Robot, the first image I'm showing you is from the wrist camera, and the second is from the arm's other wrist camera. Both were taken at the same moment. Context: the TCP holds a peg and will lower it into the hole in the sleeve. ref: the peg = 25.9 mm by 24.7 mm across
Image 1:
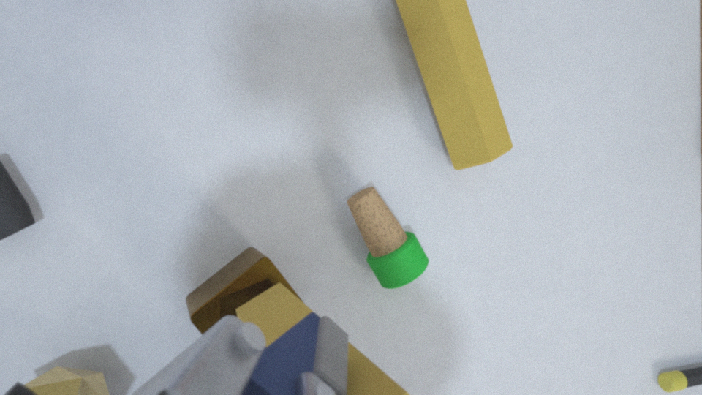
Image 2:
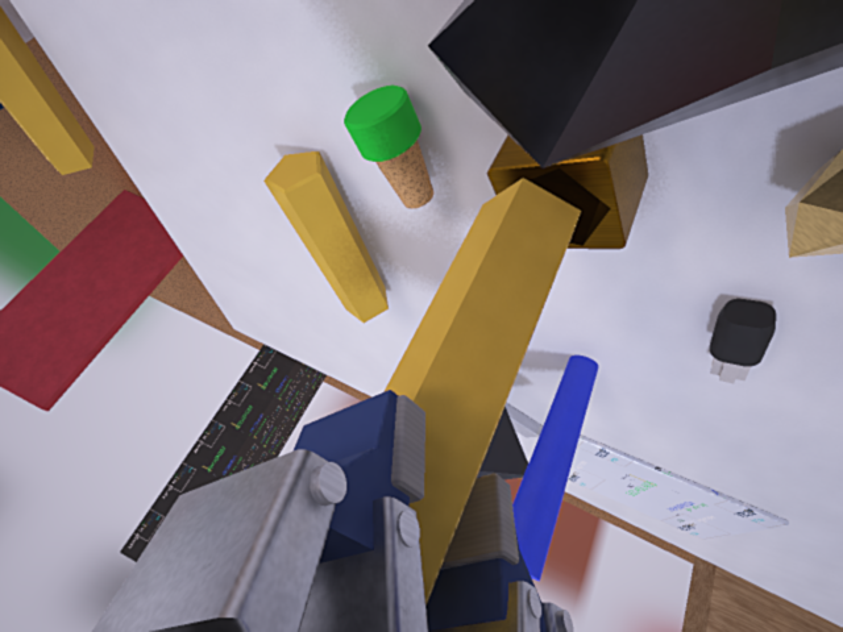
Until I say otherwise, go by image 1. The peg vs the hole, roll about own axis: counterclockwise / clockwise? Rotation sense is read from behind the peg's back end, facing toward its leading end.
counterclockwise
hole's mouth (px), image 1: [255, 319]
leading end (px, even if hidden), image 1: [273, 323]
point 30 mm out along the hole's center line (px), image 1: [275, 347]
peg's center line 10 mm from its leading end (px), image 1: [280, 331]
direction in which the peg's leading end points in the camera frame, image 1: [-0.34, -0.04, 0.94]
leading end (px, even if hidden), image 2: [533, 216]
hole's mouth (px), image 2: [555, 210]
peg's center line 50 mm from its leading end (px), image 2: [458, 379]
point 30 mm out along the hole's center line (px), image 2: [517, 298]
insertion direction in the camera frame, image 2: [0.43, -0.80, 0.43]
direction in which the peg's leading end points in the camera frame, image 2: [0.42, -0.80, 0.43]
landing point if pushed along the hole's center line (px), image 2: [539, 202]
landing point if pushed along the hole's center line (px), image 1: [270, 319]
